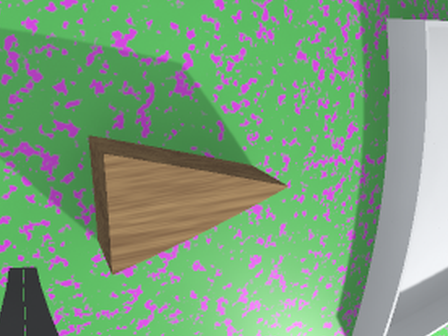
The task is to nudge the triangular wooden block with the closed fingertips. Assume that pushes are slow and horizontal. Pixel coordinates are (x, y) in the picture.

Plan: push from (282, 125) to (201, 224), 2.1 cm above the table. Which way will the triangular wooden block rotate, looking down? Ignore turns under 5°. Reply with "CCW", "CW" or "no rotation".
CW

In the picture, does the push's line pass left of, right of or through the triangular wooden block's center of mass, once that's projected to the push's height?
Right of it

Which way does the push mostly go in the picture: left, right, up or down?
down
